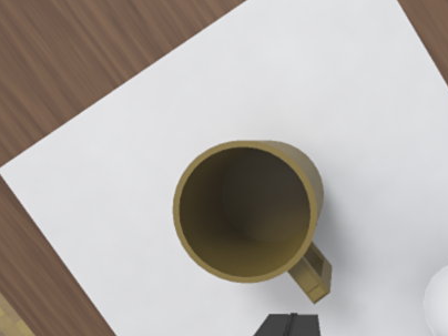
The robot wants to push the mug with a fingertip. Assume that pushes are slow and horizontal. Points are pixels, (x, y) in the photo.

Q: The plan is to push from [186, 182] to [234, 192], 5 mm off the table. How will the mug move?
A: It slides along with almost no turn.
